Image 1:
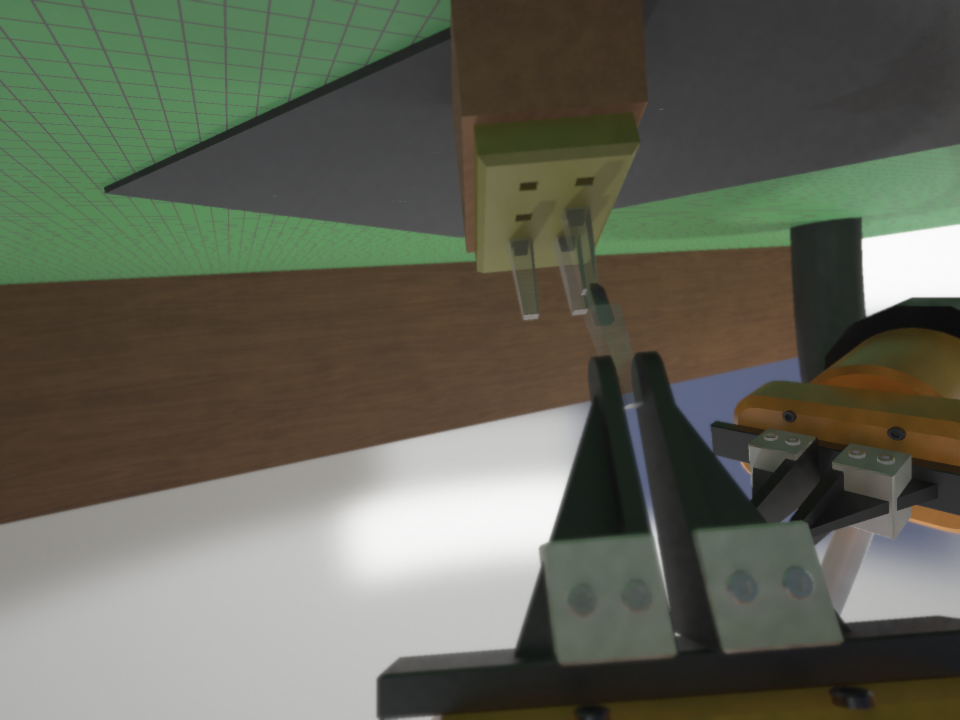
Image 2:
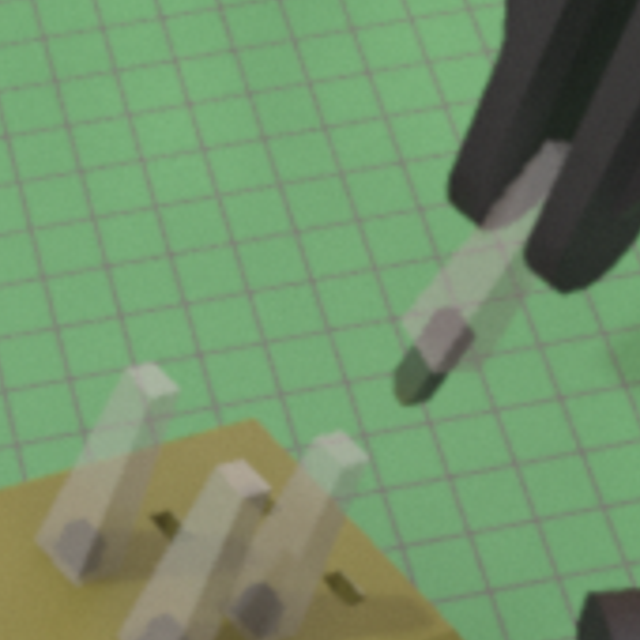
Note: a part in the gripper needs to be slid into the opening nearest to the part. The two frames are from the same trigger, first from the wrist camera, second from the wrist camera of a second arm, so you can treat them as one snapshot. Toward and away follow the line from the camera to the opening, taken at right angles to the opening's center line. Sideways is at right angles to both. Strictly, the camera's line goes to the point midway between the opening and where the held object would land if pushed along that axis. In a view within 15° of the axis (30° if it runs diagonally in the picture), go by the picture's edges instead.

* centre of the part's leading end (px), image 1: [592, 284]
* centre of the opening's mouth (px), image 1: [584, 181]
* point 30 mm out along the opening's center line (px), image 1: [609, 301]
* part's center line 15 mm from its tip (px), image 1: [613, 345]
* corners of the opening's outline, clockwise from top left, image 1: [577, 178], [595, 176], [592, 184], [575, 186]
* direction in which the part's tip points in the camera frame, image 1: [-0.20, -0.91, 0.37]
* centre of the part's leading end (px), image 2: [401, 399]
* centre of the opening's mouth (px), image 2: [344, 587]
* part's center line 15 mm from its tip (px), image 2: [489, 277]
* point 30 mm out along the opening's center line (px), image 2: [472, 350]
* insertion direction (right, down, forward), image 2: [-0.31, 0.69, 0.65]
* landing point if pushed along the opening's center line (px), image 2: [304, 586]
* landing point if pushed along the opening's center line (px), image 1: [574, 193]

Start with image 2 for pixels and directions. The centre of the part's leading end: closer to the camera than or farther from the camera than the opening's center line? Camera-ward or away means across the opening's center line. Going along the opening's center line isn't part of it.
closer

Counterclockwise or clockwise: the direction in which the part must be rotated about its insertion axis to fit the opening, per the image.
counterclockwise

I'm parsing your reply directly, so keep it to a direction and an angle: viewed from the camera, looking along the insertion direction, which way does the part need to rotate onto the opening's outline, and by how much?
counterclockwise 13°

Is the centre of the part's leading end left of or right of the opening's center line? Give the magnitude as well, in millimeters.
3.4 mm left

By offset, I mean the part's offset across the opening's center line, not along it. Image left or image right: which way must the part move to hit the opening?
Image right

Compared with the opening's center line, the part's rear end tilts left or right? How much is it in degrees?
7° right

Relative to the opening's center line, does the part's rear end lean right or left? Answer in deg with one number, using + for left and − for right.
-7

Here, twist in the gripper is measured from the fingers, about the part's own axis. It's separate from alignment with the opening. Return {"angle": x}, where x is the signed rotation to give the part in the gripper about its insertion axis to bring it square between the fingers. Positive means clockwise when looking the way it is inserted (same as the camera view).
{"angle": -16}

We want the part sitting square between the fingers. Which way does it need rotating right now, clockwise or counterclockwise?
It needs rotating counterclockwise, by 16°.

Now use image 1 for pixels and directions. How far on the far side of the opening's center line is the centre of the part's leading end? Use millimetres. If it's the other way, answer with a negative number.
3.3

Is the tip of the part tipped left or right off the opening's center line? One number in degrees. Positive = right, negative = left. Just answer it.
-6
